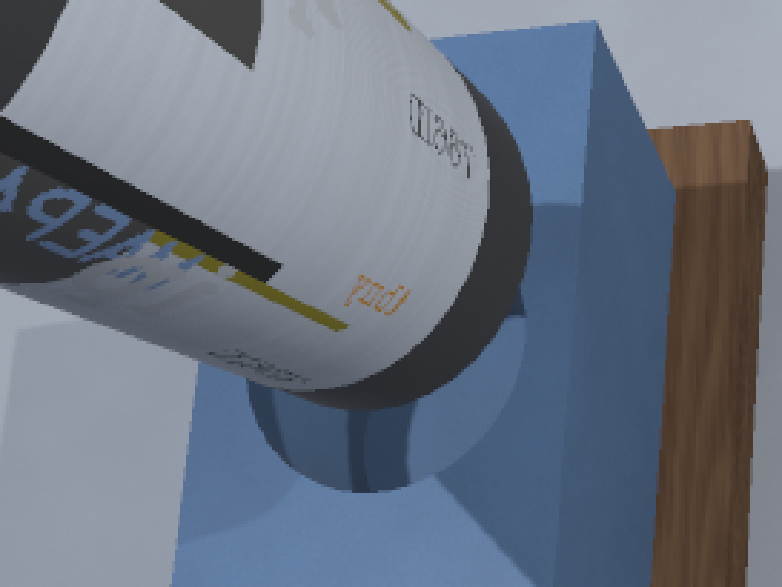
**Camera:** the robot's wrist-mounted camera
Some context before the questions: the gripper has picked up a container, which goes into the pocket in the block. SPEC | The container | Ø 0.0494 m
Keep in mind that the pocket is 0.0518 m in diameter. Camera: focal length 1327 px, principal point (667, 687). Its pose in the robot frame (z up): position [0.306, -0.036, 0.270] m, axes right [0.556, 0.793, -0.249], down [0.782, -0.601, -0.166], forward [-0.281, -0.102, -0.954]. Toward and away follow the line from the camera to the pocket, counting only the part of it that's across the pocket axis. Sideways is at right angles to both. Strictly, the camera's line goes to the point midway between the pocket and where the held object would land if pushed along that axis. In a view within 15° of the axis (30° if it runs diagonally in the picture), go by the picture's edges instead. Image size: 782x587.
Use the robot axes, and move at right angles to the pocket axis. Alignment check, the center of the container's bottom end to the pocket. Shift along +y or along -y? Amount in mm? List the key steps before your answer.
Move down in the image ≈ 11.1 mm, along [0.15, -0.99, 0.00]
Move farther from the camera ≈ 11.8 mm, along [-0.99, -0.15, 0.00]
y: 11.1 × -0.99 + 11.8 × -0.15 = -12.8 mm
=> -y, 12.8 mm

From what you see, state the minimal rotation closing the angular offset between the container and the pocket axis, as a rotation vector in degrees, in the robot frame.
[-8, -7, 0]

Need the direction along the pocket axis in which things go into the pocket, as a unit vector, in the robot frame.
[0.00, 0.00, -1.00]

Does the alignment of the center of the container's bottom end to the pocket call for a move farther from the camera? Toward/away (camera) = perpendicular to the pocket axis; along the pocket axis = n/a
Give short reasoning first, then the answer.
Leading end at (376, 239), pocket at (382, 345)
Gap along the axis ≈ 34.3 mm
Pushed straight in, it lands at (470, 340)
Its miss has a component of 60.6 px closer to the camera
Scale that way ≈ 5.14 px/mm
Offset = 60.6 / 5.14 = 11.8 mm
=> yes

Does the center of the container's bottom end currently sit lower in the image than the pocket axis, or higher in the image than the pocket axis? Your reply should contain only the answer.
higher

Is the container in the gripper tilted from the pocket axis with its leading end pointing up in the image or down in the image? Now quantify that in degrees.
up, 9°

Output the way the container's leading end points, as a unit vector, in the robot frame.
[-0.11, 0.13, -0.98]

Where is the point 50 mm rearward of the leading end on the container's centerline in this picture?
(141, 90)

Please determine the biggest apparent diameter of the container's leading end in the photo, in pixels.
325 px

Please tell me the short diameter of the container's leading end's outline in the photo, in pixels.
278 px

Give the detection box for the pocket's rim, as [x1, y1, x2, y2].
[246, 204, 525, 491]

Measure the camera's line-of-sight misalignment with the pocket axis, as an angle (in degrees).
36°

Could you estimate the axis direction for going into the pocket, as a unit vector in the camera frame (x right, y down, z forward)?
[0.25, 0.17, 0.95]

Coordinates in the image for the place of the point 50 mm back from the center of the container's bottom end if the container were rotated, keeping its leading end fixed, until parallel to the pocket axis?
(160, 10)

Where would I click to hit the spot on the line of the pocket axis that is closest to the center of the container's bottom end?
(275, 248)

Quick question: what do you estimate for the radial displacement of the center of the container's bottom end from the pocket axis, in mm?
16.2 mm
